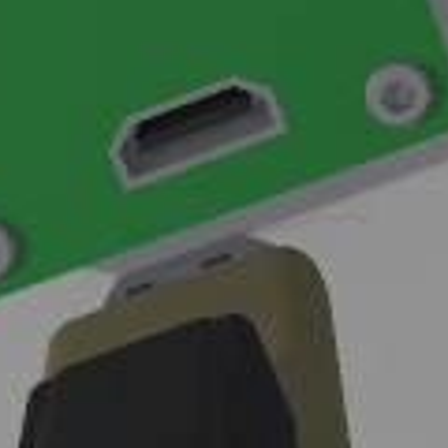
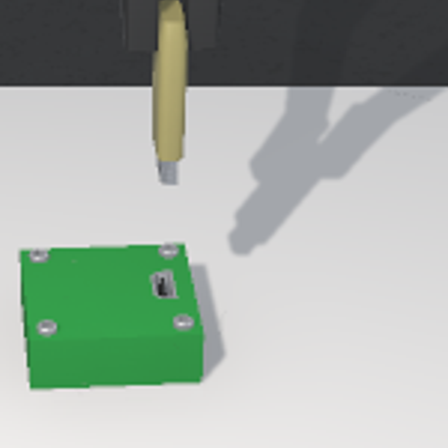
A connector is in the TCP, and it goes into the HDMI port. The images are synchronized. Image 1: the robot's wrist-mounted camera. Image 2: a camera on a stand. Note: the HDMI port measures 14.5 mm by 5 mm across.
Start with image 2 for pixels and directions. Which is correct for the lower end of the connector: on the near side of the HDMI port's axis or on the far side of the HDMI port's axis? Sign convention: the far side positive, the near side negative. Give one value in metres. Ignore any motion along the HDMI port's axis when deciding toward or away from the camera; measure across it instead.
0.000
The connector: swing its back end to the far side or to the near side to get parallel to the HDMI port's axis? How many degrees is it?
0 degrees
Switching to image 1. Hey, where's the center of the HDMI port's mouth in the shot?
x=192, y=129
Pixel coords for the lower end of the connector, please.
x=189, y=279
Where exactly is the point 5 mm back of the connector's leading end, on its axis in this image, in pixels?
x=188, y=305
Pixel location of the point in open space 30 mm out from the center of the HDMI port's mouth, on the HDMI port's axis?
x=189, y=247
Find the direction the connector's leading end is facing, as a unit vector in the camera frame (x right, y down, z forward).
[0.01, -0.41, 0.91]
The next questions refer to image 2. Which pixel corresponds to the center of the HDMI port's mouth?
x=163, y=285
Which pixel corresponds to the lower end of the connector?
x=166, y=174
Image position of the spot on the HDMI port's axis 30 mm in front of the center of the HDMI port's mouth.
x=166, y=195
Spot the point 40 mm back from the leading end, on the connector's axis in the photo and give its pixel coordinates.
x=170, y=44
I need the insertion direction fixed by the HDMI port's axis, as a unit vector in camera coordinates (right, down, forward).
[0.02, 0.78, 0.62]
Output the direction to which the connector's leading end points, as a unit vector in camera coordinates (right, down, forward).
[0.02, 0.78, 0.62]
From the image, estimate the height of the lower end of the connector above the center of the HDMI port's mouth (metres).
0.037 m
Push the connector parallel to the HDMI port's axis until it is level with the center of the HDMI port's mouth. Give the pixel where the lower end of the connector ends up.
x=163, y=285
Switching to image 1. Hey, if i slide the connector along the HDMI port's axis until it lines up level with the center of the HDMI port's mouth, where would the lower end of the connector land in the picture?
x=193, y=129
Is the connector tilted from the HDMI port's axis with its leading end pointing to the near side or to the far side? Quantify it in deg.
0 degrees
